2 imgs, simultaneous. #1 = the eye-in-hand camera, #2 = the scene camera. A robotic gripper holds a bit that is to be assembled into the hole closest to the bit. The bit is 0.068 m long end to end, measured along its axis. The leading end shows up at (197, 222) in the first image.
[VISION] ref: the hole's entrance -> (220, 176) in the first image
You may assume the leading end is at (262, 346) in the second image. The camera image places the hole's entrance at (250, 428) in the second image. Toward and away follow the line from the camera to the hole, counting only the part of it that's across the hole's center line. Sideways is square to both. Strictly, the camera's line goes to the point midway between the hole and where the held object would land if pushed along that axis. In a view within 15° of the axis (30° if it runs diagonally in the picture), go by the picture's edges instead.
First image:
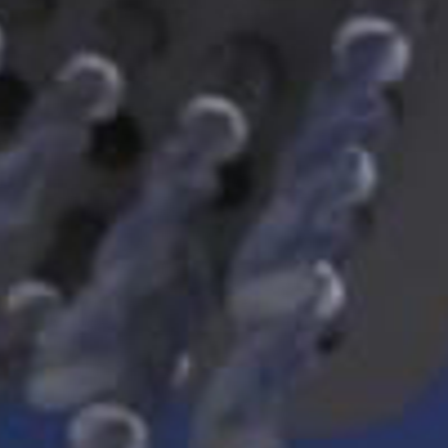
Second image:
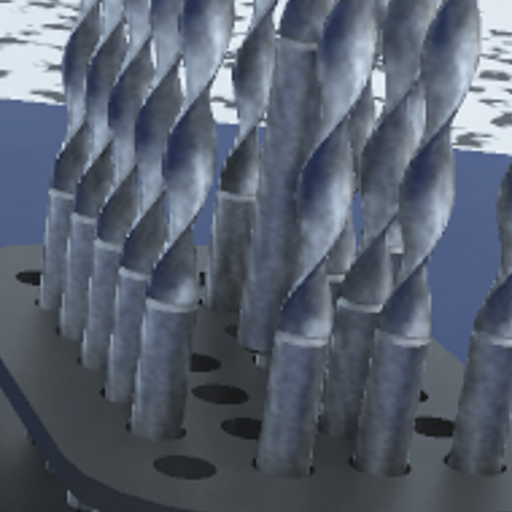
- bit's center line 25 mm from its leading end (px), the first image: (127, 397)
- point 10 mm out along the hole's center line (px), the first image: (192, 228)
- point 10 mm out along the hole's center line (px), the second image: (264, 334)
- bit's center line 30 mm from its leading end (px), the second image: (304, 44)
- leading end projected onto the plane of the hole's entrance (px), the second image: (250, 429)
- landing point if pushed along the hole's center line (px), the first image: (221, 177)
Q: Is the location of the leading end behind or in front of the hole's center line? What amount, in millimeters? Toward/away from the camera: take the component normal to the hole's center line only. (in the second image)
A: in front, 0.1 mm
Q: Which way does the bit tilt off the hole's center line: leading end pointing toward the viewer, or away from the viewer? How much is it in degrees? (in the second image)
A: away, 3°
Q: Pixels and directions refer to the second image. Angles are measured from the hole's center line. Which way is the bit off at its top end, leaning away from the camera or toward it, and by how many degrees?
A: Toward the camera, 3°
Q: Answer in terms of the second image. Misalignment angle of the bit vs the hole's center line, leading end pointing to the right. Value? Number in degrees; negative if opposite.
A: 0
